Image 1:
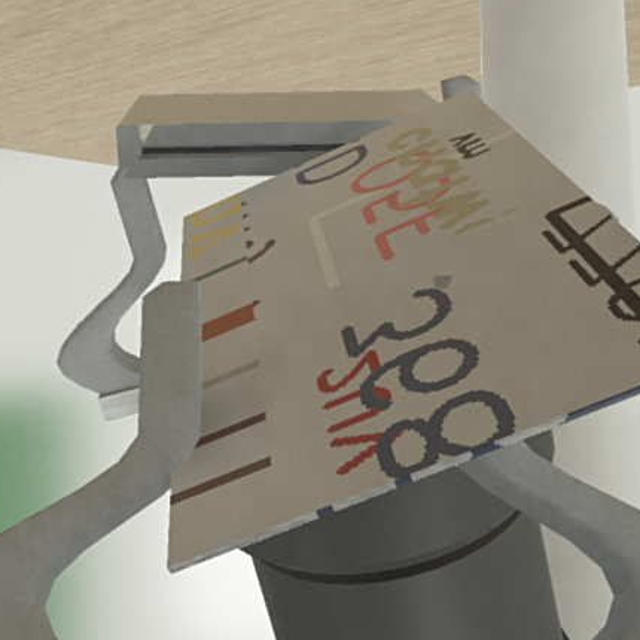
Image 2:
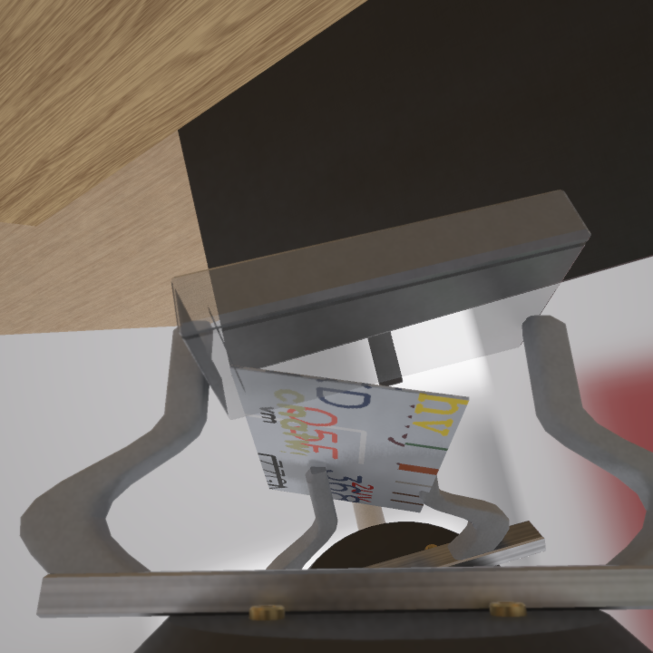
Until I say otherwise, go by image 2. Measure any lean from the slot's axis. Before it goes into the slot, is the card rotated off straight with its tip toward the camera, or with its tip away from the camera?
It's rotated with its tip away from the camera.
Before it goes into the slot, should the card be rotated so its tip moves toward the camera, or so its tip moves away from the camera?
It should be rotated so its tip moves toward the camera.
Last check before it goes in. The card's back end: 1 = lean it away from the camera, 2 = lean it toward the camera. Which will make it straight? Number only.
1
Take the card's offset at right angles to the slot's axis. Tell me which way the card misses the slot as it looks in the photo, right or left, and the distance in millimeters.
Left, 5 millimeters
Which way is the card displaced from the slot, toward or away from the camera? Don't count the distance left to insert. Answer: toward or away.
toward
